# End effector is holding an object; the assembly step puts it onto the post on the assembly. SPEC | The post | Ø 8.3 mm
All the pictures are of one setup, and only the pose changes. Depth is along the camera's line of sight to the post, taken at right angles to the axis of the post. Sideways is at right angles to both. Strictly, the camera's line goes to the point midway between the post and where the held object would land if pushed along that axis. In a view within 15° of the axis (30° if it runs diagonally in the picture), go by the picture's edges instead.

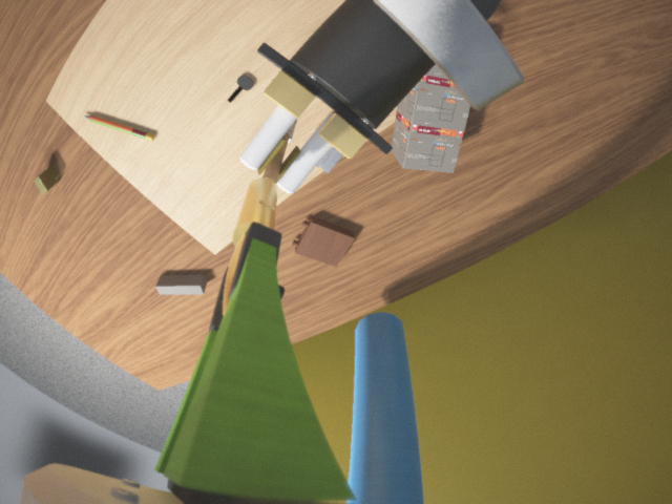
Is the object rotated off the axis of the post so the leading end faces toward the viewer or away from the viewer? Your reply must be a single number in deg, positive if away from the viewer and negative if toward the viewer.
14.3
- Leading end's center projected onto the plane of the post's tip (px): (265, 182)
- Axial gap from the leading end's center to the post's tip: 8.6 mm

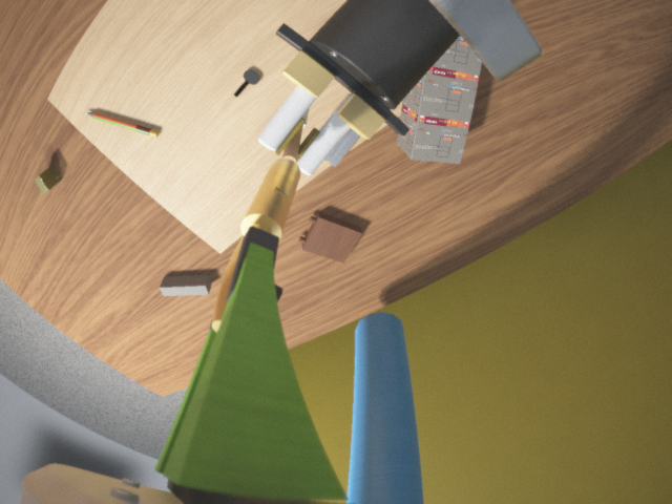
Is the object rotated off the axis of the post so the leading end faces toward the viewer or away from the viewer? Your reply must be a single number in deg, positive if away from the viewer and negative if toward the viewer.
2.0
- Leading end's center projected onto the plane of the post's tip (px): (287, 160)
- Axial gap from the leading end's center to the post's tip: 12.1 mm

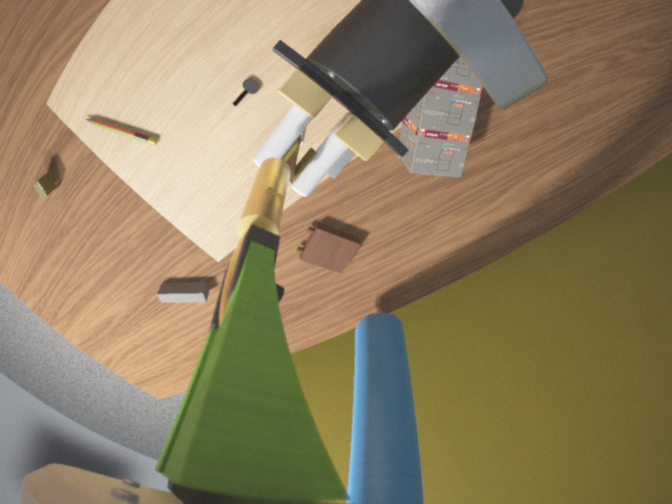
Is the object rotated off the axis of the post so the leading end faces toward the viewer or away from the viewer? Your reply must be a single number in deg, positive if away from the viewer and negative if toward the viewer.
1.9
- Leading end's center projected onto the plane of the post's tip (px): (275, 168)
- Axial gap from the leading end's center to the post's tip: 2.4 mm

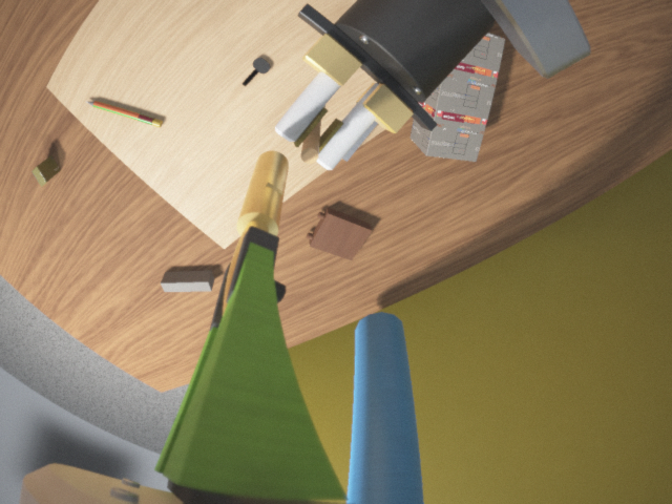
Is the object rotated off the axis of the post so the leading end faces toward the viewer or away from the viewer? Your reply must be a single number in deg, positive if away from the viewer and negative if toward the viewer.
0.7
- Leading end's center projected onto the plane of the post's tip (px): (273, 163)
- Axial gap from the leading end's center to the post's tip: 1.2 mm

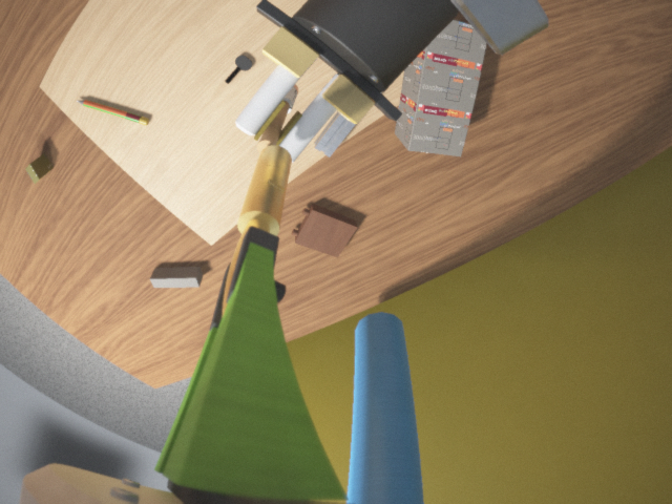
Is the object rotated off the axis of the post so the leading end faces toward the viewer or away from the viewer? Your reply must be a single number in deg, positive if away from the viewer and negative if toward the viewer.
-1.8
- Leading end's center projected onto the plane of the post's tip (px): (276, 156)
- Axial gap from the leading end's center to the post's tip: 2.7 mm

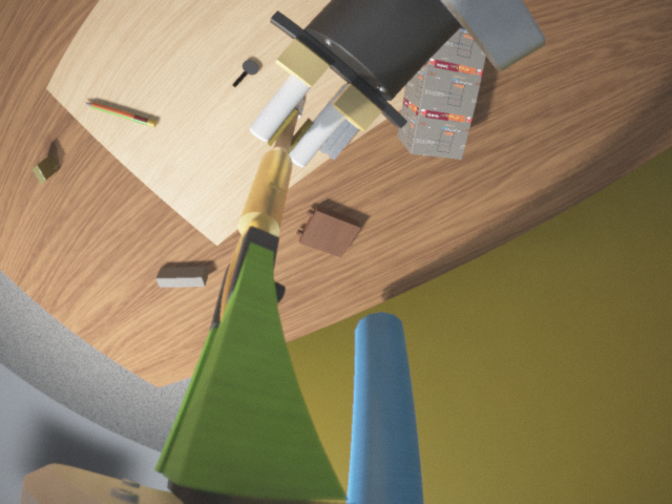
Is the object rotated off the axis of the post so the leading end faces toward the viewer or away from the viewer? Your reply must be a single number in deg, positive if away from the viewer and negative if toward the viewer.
0.0
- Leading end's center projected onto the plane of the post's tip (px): (279, 154)
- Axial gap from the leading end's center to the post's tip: 9.4 mm

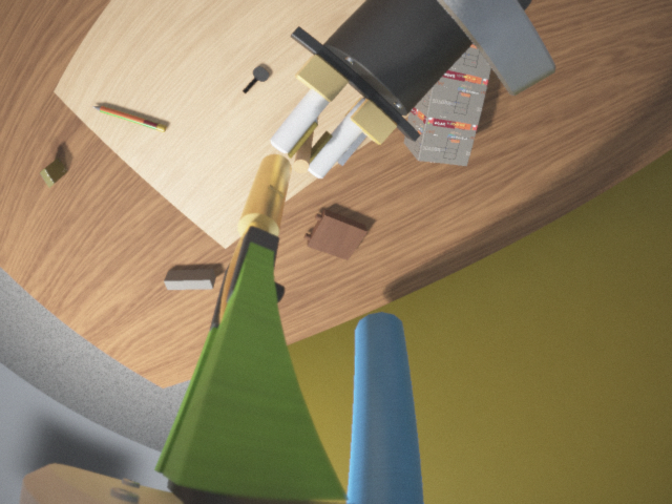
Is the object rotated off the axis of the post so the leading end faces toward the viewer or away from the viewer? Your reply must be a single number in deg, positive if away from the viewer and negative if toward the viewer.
2.2
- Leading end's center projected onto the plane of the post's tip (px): (279, 155)
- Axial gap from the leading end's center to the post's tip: 12.4 mm

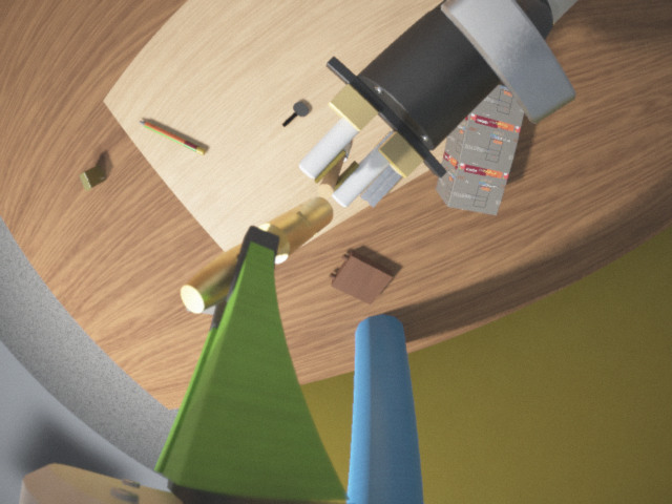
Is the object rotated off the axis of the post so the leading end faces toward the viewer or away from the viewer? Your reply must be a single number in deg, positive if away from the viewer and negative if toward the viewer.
9.1
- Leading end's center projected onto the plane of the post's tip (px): (324, 197)
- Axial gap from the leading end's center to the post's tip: 15.5 mm
